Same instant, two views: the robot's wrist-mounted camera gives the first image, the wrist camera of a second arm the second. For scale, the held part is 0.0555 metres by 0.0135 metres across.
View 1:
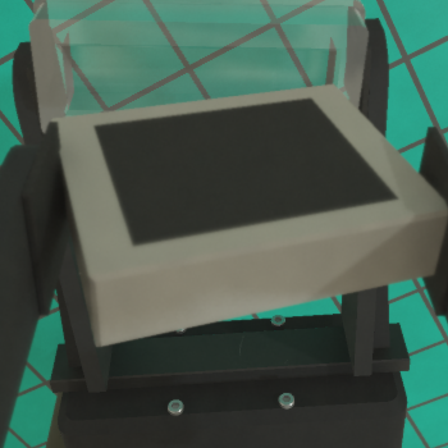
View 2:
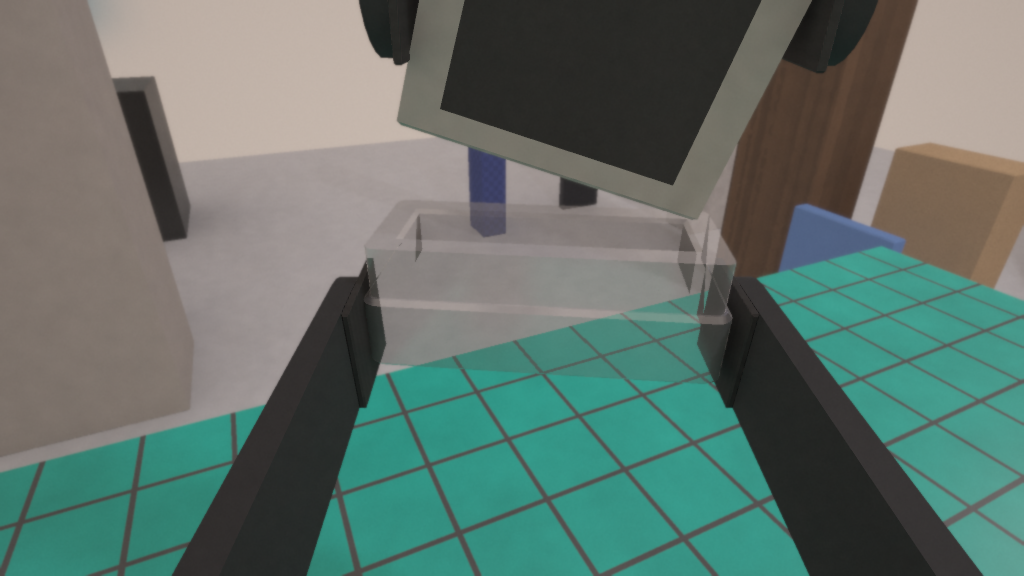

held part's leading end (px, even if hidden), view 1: [199, 129]
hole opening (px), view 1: [200, 82]
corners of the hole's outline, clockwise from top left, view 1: [60, 47], [337, 52], [330, 115], [67, 111]
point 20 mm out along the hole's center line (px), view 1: [199, 129]
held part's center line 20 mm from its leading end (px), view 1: [231, 185]
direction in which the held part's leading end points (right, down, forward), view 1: [-0.31, -0.53, 0.79]
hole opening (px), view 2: [547, 228]
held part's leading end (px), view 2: [550, 162]
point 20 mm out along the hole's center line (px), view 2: [551, 128]
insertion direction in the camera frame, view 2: [-0.01, 0.87, 0.48]
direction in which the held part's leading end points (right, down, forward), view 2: [-0.29, 0.81, 0.51]
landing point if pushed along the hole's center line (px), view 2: [547, 234]
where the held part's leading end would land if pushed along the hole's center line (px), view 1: [200, 95]
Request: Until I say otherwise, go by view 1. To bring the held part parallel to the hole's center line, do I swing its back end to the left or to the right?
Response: left
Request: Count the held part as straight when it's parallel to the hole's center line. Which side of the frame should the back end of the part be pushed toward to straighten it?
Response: Left
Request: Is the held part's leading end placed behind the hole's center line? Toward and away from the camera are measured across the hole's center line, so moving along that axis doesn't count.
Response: yes
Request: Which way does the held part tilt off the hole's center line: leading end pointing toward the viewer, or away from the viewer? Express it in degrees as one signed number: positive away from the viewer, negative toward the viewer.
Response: -1.3
